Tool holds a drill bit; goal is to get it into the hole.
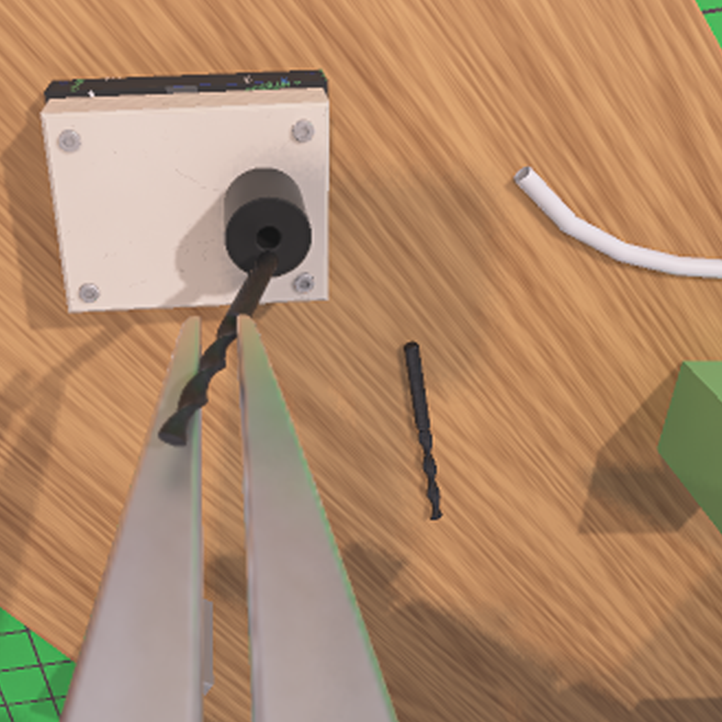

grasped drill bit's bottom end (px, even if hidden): (269, 259)
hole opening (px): (268, 239)
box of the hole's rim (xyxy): [256, 227, 280, 250]
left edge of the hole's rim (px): (256, 241)
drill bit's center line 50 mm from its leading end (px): (194, 397)
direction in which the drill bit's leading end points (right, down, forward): [0.23, -0.44, 0.87]
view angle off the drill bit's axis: 27°
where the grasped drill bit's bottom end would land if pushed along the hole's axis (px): (268, 252)
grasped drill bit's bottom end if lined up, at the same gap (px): (269, 246)

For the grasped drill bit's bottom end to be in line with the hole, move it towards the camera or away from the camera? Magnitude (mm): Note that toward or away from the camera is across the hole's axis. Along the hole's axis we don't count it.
towards, 2.7 mm

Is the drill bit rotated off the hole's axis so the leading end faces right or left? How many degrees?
right, 16°

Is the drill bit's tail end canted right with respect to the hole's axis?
no

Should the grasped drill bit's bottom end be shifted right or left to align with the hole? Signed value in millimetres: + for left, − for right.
-0.5

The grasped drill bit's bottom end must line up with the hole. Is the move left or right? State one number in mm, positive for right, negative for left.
+0.5
